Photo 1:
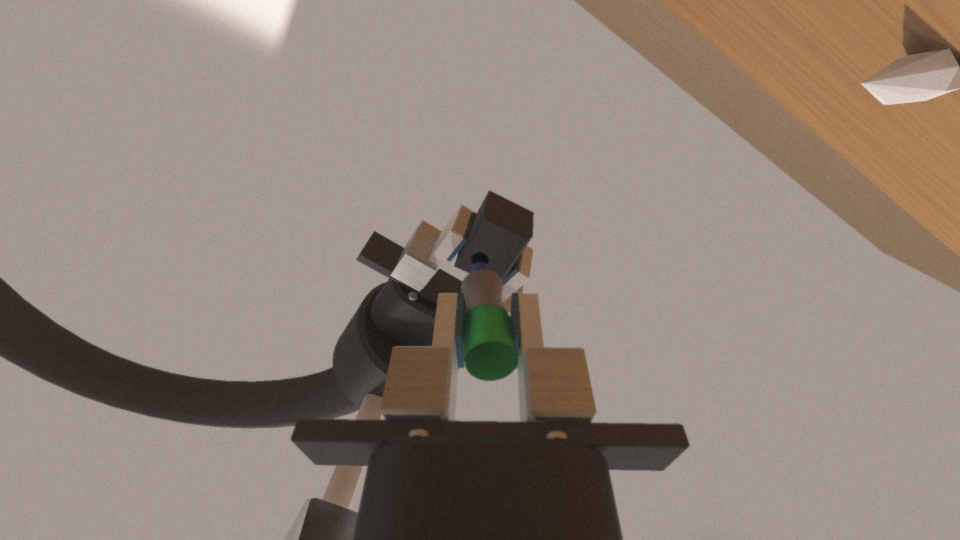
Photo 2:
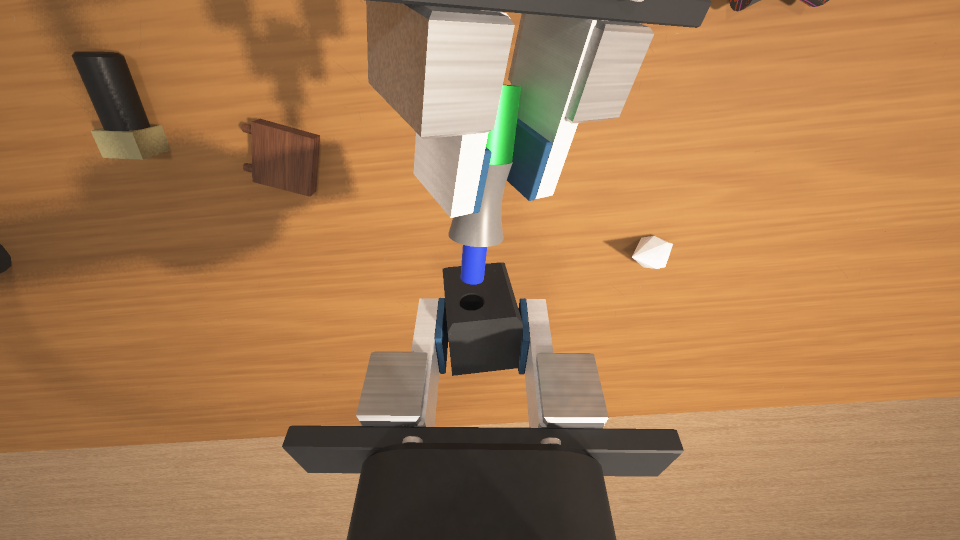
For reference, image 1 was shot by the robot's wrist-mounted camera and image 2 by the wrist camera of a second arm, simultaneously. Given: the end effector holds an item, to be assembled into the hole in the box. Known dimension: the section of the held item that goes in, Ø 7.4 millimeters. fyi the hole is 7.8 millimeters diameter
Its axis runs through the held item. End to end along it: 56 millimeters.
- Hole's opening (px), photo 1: (479, 259)
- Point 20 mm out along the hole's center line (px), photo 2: (469, 251)
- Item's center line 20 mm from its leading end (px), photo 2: (477, 219)
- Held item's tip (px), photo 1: (479, 268)
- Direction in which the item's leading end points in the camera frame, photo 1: [-0.06, -0.50, 0.86]
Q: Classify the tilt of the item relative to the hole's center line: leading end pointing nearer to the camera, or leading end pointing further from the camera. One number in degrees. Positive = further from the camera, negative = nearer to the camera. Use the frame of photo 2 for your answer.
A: -11
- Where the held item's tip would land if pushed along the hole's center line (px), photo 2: (472, 298)
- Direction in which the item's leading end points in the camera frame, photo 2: [-0.08, 0.89, 0.45]
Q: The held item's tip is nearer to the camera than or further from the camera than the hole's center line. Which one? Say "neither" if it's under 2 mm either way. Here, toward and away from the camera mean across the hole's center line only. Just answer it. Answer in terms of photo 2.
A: neither
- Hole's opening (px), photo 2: (471, 301)
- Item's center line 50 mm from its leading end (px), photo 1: (489, 348)
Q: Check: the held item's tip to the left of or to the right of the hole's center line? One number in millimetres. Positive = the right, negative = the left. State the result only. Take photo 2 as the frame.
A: 0.4
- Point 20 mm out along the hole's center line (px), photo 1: (473, 287)
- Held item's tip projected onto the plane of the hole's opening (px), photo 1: (482, 258)
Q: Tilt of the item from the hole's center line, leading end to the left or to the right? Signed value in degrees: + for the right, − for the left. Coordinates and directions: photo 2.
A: -6
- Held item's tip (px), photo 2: (472, 279)
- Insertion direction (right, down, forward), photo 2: [0.02, 0.79, 0.62]
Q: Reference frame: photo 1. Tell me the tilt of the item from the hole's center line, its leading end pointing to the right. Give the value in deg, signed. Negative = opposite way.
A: -10
